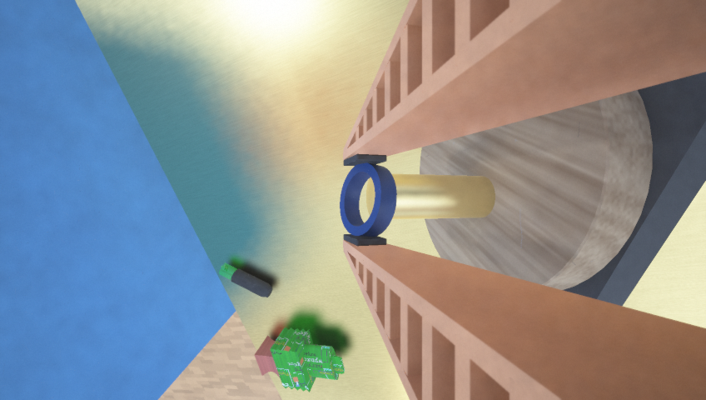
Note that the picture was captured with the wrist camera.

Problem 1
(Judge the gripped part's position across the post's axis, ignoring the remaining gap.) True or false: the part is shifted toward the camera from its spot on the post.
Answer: True
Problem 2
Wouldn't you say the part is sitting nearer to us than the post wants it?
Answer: Yes
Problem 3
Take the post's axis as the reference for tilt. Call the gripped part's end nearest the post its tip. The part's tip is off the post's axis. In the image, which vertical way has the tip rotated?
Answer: Down
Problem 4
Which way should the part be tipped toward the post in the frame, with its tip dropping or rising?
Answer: rising
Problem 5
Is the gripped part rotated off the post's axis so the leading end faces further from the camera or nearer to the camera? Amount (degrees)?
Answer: Further, 15.1°
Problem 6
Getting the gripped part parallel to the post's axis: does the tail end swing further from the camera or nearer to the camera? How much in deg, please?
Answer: Further, 15.1°
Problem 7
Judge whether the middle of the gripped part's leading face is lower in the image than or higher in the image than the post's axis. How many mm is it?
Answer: Lower, 2.0 mm
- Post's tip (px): (373, 196)
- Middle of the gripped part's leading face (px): (374, 201)
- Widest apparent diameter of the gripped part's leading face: 71 px
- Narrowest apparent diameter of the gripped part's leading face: 42 px
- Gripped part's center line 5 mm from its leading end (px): (364, 199)
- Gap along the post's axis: 4.3 mm
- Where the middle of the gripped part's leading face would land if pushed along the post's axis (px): (383, 201)
